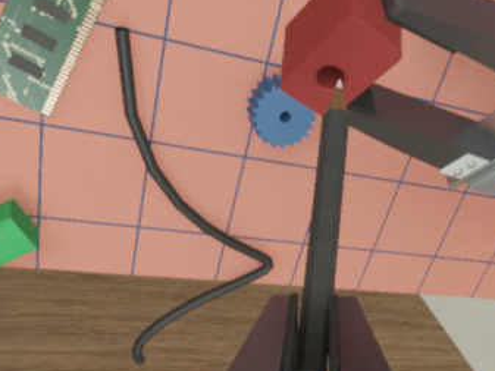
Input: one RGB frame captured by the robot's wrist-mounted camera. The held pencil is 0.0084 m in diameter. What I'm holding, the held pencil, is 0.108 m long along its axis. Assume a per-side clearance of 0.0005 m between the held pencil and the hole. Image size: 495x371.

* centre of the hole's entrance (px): (330, 79)
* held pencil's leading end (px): (339, 81)
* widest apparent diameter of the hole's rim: 29 px
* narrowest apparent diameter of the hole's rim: 23 px
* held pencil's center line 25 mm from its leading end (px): (333, 144)
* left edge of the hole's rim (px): (315, 78)
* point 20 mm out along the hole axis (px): (327, 128)
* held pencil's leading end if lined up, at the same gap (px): (329, 89)
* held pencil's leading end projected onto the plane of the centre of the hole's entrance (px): (340, 70)
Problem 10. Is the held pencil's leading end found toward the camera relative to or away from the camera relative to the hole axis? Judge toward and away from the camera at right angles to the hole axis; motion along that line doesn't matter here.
toward
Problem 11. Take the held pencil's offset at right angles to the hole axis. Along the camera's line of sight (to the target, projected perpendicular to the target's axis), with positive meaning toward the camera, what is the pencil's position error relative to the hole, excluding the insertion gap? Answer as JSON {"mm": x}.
{"mm": 3.8}
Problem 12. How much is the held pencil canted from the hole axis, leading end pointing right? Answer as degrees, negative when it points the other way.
3
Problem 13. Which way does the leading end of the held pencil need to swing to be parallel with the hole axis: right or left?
left
